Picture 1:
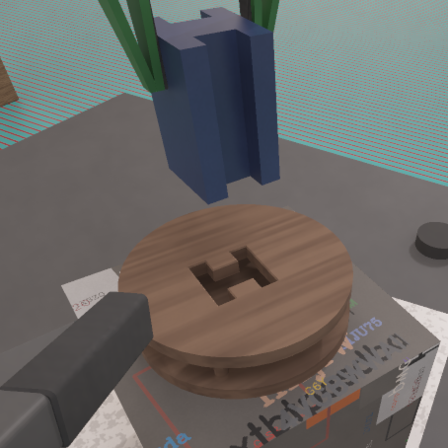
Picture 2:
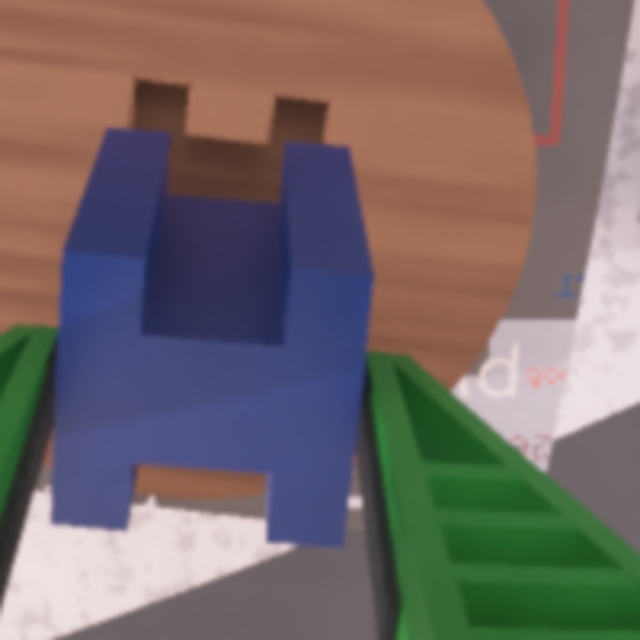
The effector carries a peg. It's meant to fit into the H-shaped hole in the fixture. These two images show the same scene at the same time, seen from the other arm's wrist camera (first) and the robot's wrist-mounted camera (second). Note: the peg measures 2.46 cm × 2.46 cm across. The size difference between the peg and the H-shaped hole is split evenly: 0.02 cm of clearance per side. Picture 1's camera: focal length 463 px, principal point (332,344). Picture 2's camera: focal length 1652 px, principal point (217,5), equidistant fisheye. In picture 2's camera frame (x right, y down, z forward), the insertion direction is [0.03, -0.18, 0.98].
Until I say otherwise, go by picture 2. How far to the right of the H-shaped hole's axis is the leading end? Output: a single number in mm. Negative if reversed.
+0.4
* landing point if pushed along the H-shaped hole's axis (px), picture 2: (227,139)
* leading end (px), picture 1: (224,173)
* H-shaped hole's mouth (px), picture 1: (232,273)
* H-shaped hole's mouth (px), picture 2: (221,184)

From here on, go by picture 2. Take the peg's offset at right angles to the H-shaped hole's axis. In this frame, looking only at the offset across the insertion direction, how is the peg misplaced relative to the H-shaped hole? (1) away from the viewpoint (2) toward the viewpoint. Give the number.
2

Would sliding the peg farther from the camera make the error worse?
No
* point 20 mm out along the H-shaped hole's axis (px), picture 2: (217,233)

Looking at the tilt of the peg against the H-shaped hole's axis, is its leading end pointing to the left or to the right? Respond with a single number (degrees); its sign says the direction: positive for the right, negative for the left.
0
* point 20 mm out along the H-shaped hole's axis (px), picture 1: (225,230)
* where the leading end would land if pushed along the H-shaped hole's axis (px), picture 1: (240,282)
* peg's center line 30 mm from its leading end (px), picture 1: (208,65)
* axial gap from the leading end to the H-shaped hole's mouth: 44.5 mm
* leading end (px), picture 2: (219,251)
